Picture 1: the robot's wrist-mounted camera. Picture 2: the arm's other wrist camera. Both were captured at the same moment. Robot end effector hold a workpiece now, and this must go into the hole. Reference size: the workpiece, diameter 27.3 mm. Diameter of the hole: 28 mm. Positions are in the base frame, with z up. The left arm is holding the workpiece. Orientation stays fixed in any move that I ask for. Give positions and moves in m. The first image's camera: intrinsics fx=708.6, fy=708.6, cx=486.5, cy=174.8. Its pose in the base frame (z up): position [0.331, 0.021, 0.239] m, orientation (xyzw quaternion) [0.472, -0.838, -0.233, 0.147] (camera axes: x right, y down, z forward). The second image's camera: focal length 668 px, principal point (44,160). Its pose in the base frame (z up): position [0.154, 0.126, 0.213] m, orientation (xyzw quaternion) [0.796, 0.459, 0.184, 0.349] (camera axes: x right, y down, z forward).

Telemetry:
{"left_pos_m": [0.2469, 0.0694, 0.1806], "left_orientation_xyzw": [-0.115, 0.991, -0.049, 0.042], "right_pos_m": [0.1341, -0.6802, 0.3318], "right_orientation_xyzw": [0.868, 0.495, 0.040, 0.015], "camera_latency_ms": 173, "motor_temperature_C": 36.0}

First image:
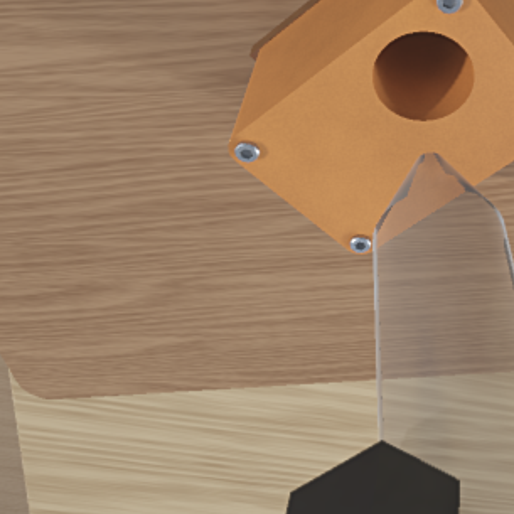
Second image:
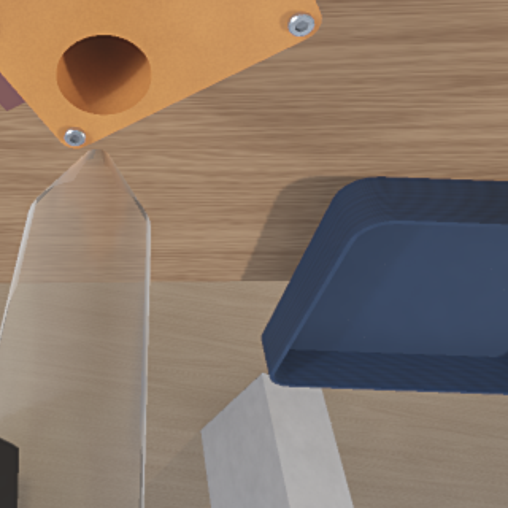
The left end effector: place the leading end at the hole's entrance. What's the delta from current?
[0.0055, 0.0003, -0.0382]

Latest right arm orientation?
[0.868, 0.495, 0.040, 0.015]
